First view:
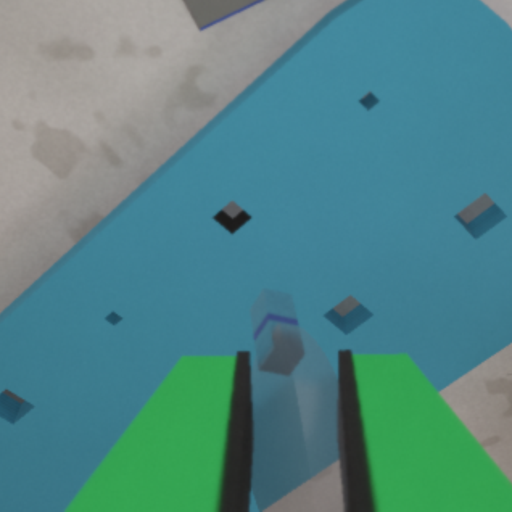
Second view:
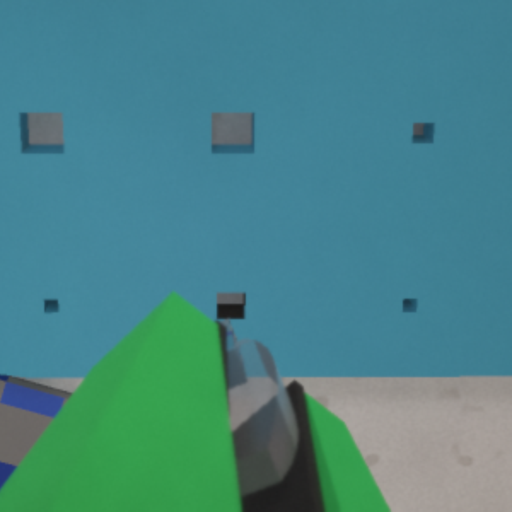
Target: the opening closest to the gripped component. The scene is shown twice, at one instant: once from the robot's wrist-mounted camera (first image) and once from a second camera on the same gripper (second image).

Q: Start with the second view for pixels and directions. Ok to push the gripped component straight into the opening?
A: No. Tilt the gripped component's tail end 2° left and 10° to the far side, pivoting on its tip. Roll it 21° clockwise, as seen from its tail end. Shift the gripped component 2 mm right and 5 mm to the far side. Then push it straight in.

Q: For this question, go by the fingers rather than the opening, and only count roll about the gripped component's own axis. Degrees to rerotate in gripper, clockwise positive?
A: -28°

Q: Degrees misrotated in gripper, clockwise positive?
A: +28°
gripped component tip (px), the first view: [270, 301]
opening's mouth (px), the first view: [232, 217]
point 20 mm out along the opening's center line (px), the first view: [230, 302]
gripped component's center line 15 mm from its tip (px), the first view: [288, 401]
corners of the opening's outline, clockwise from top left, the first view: [211, 217], [232, 200], [252, 217], [232, 234]
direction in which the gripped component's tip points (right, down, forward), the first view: [-0.15, -0.54, 0.83]
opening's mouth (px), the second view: [231, 305]
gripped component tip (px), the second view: [219, 338]
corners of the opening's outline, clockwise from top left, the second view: [216, 292], [245, 292], [245, 318], [216, 318]
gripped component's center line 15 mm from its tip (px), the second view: [227, 394]
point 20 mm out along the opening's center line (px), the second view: [238, 386]
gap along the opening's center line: 17 mm
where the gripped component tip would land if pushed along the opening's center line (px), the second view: [216, 275]
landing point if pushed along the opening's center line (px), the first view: [266, 228]
